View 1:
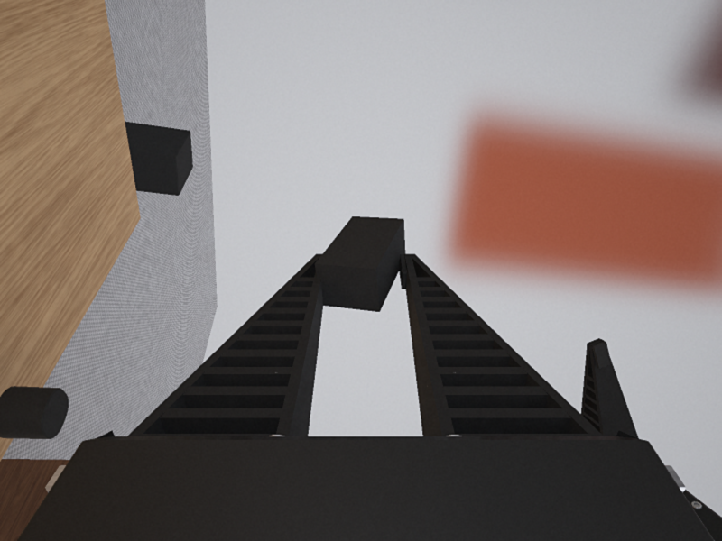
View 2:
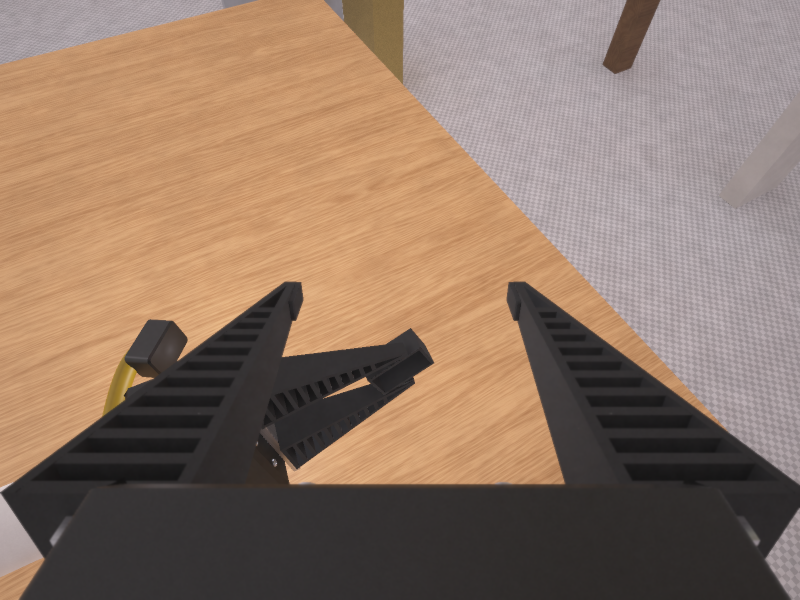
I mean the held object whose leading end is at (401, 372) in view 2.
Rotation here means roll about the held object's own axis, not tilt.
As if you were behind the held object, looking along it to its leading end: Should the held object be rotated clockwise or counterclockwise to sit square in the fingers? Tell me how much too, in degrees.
counterclockwise, 18°

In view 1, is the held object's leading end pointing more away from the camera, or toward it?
away

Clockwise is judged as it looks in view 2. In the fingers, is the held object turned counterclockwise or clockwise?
counterclockwise

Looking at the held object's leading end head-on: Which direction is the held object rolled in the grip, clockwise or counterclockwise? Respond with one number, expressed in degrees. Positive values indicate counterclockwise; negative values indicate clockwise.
18
